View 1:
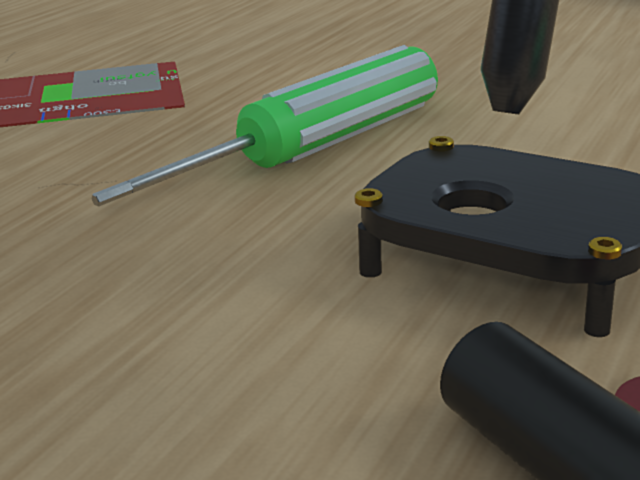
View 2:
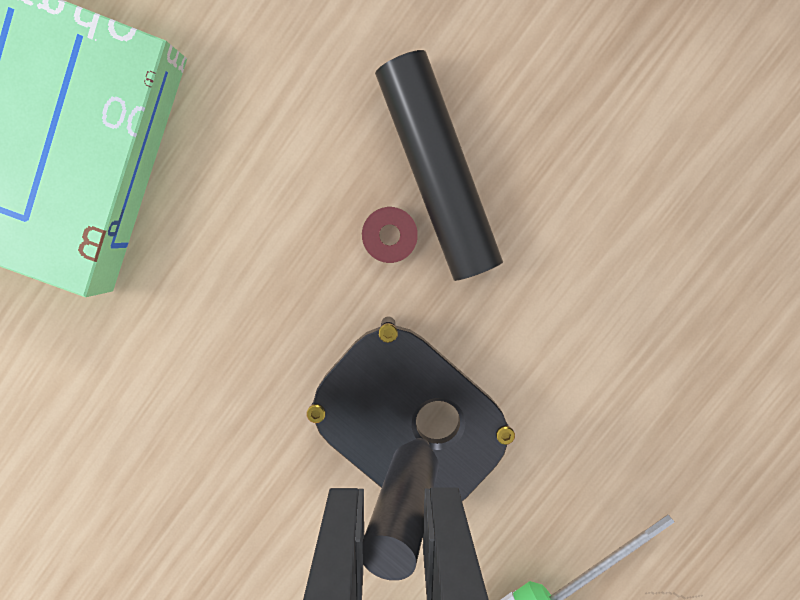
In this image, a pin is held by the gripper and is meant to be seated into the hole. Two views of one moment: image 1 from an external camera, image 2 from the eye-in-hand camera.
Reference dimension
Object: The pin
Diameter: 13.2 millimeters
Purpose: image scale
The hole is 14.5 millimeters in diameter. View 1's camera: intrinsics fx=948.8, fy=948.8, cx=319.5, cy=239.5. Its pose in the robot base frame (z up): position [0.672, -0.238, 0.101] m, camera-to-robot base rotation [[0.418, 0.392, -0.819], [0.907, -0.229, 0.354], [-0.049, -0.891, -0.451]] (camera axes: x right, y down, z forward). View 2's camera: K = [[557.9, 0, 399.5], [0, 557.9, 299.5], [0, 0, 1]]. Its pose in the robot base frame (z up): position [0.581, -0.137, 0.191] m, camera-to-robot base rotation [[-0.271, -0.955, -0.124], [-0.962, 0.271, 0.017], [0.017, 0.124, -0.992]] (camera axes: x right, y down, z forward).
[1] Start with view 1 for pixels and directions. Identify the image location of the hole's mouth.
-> (472, 196)
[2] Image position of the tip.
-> (505, 112)
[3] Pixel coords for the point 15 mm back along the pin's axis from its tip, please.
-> (518, 38)
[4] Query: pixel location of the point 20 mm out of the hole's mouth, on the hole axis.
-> (474, 106)
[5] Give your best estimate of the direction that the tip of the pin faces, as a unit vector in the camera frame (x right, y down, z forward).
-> [-0.14, 0.98, 0.17]
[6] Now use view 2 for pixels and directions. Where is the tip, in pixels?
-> (420, 445)
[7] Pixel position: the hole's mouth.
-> (438, 424)
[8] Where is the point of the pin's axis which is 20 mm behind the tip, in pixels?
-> (406, 493)
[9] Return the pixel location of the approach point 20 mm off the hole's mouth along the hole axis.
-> (444, 448)
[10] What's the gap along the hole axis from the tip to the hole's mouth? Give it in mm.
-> 18 mm
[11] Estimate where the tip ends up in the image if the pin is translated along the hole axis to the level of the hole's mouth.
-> (417, 424)
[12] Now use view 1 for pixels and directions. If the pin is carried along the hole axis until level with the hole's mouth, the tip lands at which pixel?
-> (502, 193)
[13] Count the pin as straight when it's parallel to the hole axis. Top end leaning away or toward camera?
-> away
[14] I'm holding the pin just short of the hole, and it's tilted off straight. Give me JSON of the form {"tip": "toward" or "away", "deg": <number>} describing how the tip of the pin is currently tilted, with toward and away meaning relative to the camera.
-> {"tip": "toward", "deg": 18.8}
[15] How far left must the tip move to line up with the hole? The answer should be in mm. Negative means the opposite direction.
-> 6
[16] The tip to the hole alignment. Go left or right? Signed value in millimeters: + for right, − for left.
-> -6
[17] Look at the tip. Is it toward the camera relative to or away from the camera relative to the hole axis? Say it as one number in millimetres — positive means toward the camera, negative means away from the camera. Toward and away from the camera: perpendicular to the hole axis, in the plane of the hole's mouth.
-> -2
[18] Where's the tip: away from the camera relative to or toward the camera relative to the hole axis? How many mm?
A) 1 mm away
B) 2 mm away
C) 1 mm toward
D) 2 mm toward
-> B
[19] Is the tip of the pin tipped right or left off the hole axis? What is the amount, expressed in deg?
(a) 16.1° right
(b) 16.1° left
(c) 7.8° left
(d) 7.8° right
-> c
